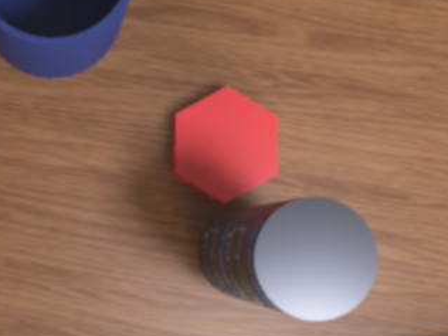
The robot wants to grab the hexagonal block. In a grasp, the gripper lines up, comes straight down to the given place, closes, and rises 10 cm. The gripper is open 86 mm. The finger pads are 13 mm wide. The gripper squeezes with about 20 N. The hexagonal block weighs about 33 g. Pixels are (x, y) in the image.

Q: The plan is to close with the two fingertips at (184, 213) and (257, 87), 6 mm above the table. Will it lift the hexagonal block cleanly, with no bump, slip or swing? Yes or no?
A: Yes
